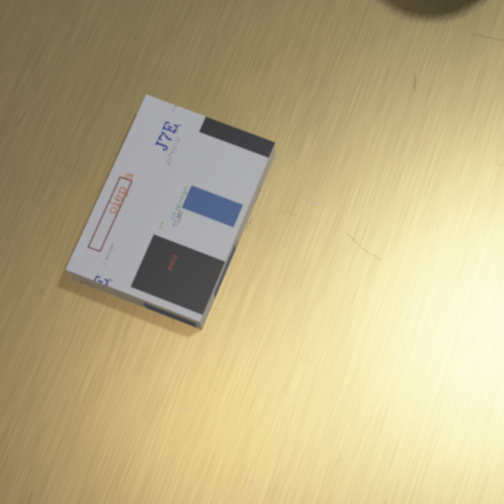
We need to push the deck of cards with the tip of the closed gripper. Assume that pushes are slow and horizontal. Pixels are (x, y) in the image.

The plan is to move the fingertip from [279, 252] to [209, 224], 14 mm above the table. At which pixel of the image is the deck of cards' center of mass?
[173, 211]

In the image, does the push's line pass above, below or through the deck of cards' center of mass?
Through it

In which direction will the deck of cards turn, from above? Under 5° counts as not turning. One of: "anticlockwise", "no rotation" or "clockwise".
no rotation
